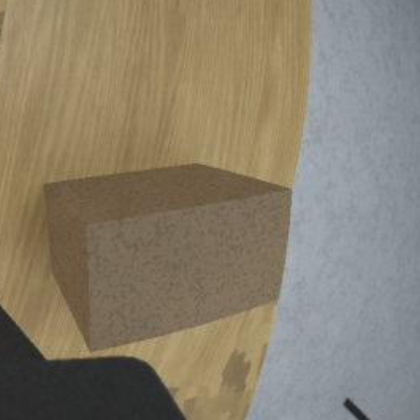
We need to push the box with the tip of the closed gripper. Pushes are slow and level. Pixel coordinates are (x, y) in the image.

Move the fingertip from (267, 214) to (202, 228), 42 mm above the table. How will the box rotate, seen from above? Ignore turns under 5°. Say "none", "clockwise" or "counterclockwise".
none
